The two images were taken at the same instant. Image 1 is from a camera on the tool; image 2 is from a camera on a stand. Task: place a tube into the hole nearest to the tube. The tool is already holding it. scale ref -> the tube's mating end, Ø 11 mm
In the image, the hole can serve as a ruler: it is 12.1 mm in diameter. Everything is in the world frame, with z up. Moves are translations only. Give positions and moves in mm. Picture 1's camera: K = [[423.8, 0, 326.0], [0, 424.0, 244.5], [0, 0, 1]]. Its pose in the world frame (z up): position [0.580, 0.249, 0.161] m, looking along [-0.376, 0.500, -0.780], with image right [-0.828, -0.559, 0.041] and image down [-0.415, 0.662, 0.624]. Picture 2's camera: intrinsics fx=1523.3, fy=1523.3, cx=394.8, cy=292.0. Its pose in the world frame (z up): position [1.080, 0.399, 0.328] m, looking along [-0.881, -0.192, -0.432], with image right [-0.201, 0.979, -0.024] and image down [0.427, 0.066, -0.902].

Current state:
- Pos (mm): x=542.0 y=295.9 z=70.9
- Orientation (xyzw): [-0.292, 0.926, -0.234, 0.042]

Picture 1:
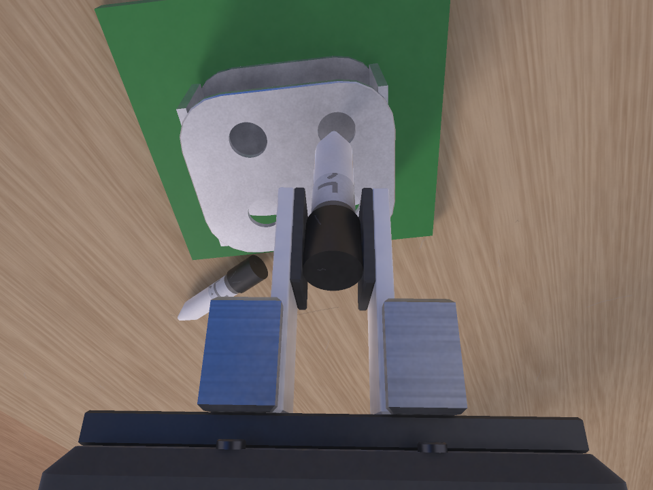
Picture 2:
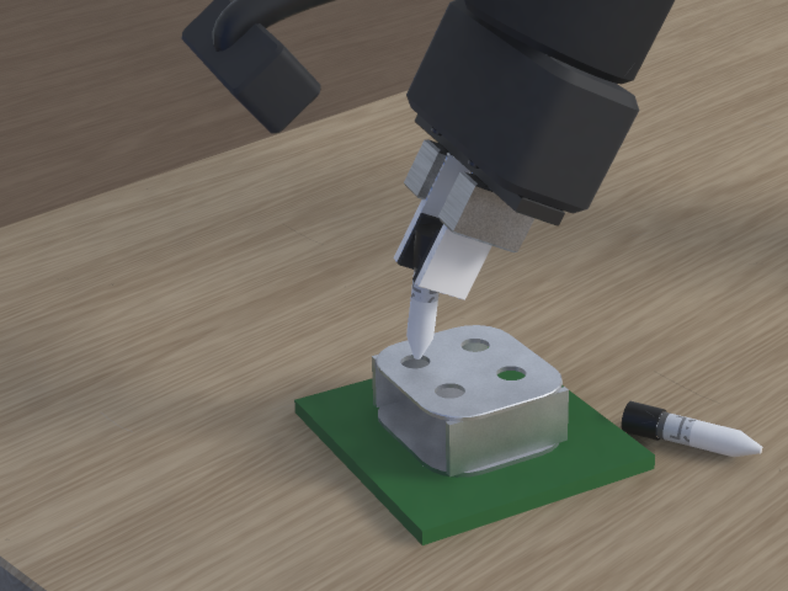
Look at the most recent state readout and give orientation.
[-0.292, 0.926, -0.234, 0.042]

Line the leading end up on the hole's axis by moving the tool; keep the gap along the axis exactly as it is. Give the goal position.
x=541.4 y=294.9 z=70.9

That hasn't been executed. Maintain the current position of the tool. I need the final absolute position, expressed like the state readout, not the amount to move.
x=542.0 y=295.9 z=70.9
